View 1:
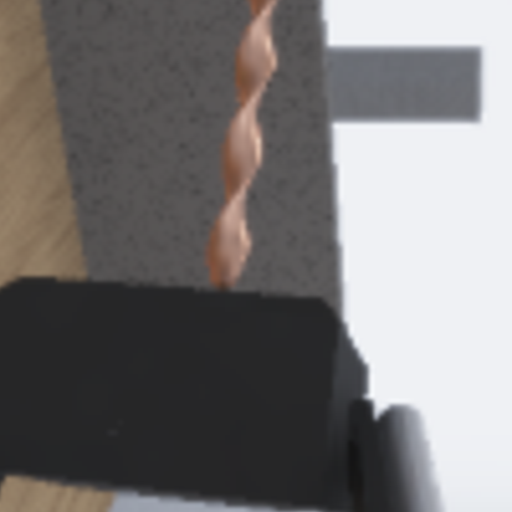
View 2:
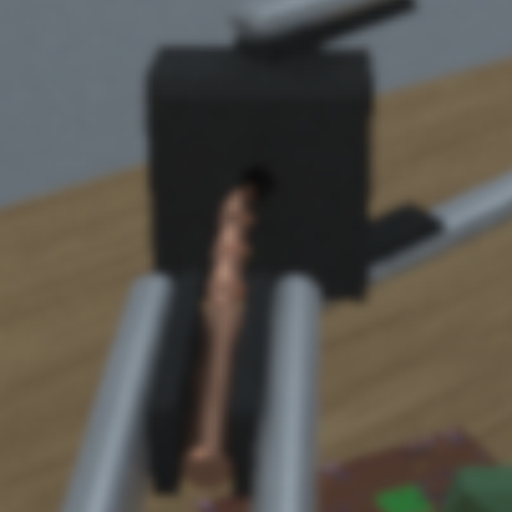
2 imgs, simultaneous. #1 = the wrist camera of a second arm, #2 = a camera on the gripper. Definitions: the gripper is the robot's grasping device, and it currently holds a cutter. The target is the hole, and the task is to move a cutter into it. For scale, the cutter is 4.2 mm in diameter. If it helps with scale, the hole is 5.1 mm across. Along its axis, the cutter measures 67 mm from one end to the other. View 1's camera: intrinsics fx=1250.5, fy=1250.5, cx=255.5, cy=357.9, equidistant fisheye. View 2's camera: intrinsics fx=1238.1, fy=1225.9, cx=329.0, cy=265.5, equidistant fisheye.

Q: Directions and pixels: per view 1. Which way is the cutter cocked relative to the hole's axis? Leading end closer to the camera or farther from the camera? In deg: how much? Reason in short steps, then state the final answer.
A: Leading end at (222, 285)
30 mm back along its center line: (260, 24)
If it were straight, that would be at (254, 25)
The difference has a component of 2.0 px closer to the camera
At about 3.49 px/mm, that's 2.0 / 3.49 = 0.6 mm
Its tail end leans asin(0.6 / 30) = 1° that way, so its leading end points farther from the camera
=> Farther, 1°
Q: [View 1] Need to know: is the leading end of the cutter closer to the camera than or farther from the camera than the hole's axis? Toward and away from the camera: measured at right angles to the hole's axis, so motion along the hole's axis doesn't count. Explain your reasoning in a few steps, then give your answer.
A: View 1: leading end at (222, 285), hole at (221, 315)
View 2: leading end at (241, 198), hole at (256, 183)
Let g be the gap along the axis, d the offset away from view 1's camera, and s the offset to the right in view 1
s ≈ -0.2 mm
In view 1 it looks 3.2 mm out along the axis: 0.99 g - 0.17 d = 3.2
In view 2 it looks -1.8 mm across the axis (right is positive): -0.94 d - 0.35 s = -1.8
Solving: g = 3.6 mm, d = 2.0 mm
=> Farther
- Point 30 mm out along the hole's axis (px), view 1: (254, 48)
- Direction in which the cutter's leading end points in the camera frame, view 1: [-0.13, 0.98, -0.12]
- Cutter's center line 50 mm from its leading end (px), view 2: (218, 377)
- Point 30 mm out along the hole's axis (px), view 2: (244, 278)
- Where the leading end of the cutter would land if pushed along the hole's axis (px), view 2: (242, 188)
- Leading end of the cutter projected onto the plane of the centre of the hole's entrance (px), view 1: (218, 318)
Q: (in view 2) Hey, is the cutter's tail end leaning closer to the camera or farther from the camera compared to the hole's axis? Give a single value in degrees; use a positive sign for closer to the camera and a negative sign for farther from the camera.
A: 1
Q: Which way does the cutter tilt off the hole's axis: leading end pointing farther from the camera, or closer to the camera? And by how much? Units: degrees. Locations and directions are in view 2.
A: Farther, 1°
